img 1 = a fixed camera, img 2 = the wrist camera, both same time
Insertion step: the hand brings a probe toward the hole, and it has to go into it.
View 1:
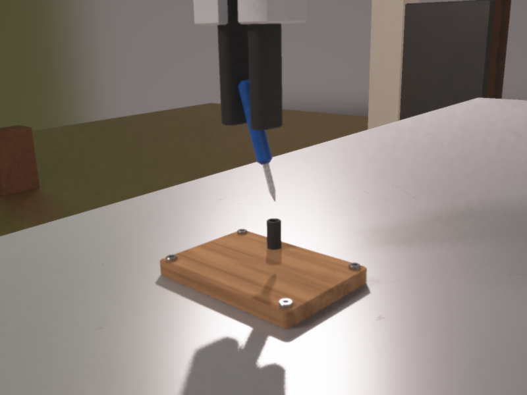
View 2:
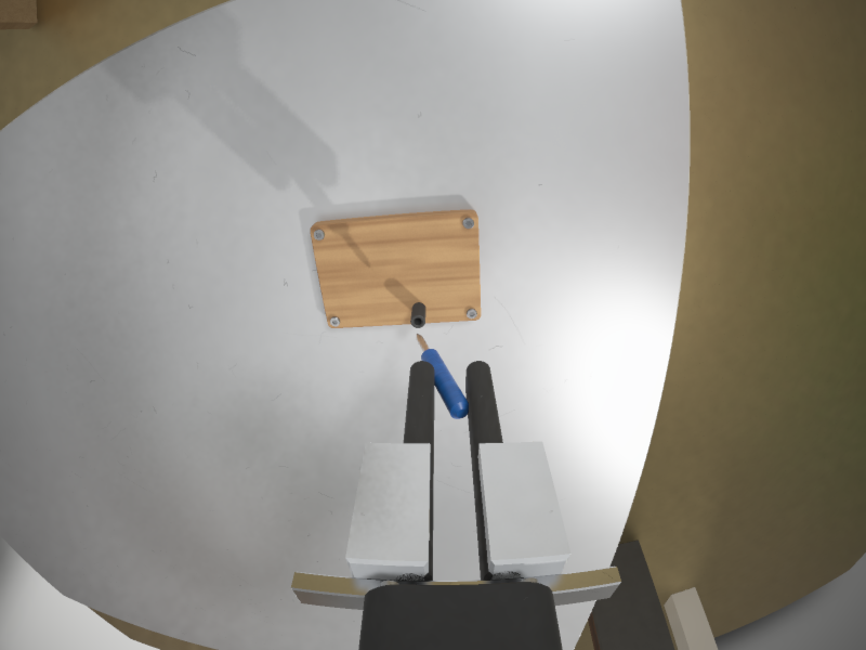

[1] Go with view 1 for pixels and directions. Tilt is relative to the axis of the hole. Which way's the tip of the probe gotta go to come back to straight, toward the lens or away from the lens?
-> Away

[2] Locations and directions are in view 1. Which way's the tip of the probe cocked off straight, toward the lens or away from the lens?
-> Toward

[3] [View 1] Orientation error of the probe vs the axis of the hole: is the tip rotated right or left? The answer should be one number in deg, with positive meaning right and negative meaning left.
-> 13

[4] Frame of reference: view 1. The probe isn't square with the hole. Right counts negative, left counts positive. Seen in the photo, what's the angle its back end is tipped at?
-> 13°
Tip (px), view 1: [275, 201]
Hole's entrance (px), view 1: [273, 220]
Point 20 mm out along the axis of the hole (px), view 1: [273, 185]
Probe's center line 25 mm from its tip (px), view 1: [264, 157]
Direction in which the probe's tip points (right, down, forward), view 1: [0.24, 0.97, 0.07]
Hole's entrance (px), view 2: [417, 322]
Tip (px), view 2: [416, 333]
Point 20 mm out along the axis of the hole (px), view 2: [416, 341]
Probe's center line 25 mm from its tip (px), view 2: [430, 358]
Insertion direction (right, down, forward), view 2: [0.00, -0.46, 0.89]
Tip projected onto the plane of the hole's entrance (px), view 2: [417, 323]
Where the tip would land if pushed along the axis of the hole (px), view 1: [275, 219]
